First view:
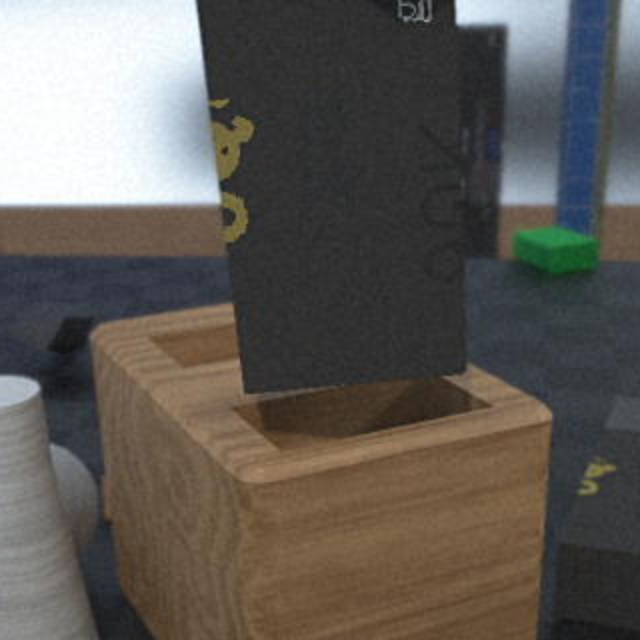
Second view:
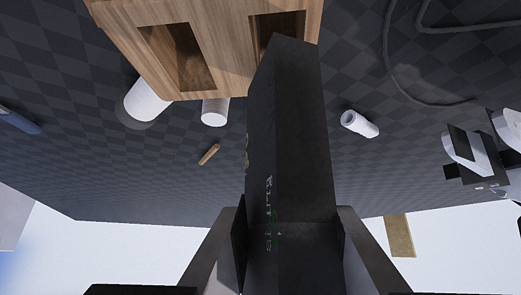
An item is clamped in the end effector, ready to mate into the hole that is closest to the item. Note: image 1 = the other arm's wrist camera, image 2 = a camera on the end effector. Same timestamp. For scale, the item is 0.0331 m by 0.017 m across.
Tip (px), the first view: (352, 364)
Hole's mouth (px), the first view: (360, 407)
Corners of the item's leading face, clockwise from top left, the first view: (247, 355), (452, 336), (467, 374), (244, 394)
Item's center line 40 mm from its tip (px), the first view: (331, 93)
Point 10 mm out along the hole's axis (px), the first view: (360, 346)
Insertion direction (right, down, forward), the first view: [0.03, 0.90, 0.44]
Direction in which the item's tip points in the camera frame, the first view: [0.10, 0.88, 0.46]
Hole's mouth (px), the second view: (278, 55)
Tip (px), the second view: (278, 70)
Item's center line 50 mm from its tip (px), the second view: (281, 190)
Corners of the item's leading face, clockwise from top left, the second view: (273, 31), (317, 44), (281, 96), (247, 89)
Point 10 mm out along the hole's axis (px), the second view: (279, 73)
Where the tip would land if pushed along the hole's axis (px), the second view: (277, 57)
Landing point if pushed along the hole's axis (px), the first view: (352, 407)
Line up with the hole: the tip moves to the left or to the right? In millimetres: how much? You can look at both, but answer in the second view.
Right, 0.4 mm
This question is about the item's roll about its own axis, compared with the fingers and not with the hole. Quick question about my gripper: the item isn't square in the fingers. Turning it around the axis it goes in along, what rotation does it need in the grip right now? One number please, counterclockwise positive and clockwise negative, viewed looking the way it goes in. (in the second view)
24.6°
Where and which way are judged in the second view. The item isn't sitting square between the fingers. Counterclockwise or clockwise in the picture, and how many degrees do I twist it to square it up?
Counterclockwise, 24.6°
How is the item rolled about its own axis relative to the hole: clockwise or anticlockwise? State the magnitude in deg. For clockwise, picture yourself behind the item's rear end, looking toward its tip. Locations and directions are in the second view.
Clockwise, 24.6°
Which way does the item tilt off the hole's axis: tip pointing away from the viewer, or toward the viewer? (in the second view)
Toward
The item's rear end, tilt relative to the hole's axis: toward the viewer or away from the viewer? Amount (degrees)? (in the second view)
Away, 3.8°
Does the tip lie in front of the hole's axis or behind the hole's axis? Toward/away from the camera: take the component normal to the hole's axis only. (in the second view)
Behind
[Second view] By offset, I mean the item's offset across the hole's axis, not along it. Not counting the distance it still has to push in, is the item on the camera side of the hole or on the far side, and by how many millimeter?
On the far side, 1.1 mm.
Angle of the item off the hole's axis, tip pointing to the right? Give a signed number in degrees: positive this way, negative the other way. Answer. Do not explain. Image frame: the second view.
0.2
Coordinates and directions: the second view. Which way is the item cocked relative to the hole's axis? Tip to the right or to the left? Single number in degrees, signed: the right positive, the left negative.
0.2
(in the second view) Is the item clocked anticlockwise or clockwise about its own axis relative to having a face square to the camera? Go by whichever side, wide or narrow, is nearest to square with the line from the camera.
Clockwise
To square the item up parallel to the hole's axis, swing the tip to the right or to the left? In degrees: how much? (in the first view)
Left, 3.5°
